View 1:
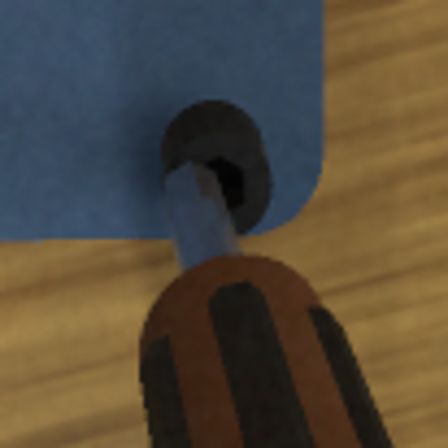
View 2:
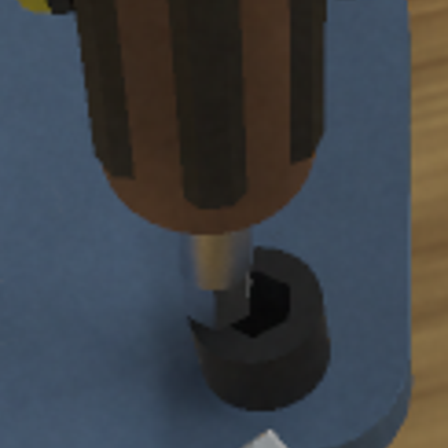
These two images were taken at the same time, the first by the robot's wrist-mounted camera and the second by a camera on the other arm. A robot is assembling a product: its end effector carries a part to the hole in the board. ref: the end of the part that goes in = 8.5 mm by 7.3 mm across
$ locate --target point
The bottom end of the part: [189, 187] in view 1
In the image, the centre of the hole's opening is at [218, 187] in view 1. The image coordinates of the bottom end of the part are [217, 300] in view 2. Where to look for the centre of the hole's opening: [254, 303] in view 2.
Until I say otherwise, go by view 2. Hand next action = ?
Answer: Swing the part's tail end 4° left and 4° farther from the camera, pivoting on its tip. Move the part 4.0 mm right and 1.2 mm closer to the camera. Then slide it straight in.

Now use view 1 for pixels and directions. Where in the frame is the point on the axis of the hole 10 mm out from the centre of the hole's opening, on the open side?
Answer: [224, 223]

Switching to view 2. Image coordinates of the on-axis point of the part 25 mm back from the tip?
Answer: [210, 186]

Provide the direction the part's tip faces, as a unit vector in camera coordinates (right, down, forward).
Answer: [-0.06, 0.56, 0.83]

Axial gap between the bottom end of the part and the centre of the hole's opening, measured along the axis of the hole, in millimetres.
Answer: 0.5 mm

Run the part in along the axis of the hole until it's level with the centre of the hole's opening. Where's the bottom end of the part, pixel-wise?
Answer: [218, 303]

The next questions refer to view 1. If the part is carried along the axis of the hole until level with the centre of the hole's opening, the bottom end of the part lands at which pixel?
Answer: [189, 185]

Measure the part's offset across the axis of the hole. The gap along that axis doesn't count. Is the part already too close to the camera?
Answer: Yes

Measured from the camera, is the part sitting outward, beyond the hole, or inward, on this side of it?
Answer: Inward

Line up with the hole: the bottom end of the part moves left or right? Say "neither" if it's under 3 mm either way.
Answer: Right
